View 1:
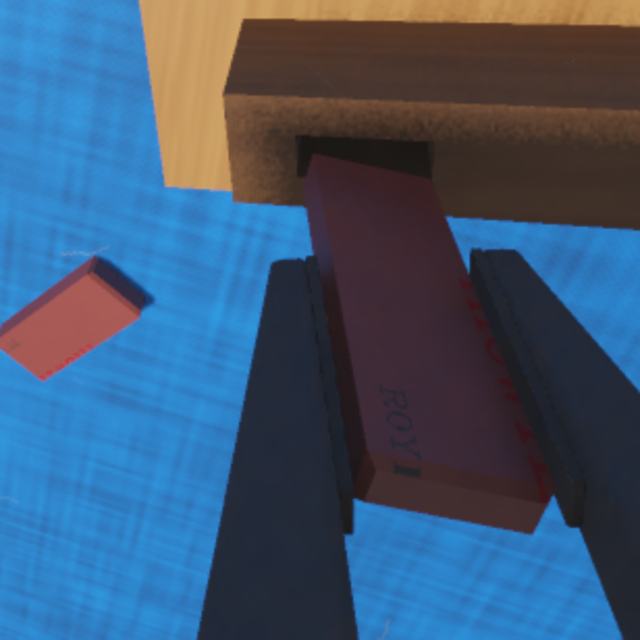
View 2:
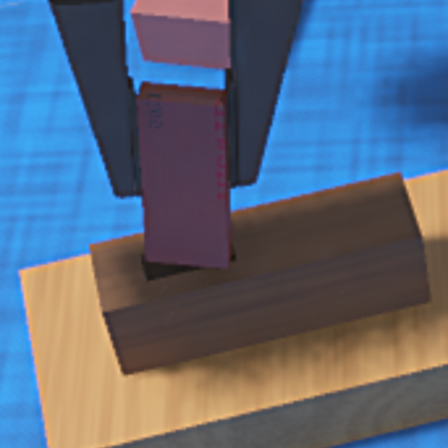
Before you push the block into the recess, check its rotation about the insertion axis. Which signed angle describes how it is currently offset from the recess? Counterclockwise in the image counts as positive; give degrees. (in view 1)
-18°
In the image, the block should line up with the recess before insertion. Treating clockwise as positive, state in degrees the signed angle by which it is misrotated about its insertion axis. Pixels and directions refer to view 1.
+18°
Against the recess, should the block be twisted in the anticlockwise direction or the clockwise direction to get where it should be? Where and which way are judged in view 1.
anticlockwise
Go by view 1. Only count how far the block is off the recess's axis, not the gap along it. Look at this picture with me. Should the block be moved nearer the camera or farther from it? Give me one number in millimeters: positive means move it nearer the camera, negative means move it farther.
+2.1 mm
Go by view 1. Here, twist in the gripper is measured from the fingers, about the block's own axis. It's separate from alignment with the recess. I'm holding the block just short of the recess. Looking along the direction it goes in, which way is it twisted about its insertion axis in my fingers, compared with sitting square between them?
Clockwise
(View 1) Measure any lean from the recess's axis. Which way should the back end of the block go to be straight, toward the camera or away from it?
Away from the camera, by 5°.
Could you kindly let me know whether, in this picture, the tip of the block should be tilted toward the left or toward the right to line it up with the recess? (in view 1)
The tip should be tilted toward the right.
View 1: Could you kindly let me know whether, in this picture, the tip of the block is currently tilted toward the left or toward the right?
The tip is tilted toward the left.
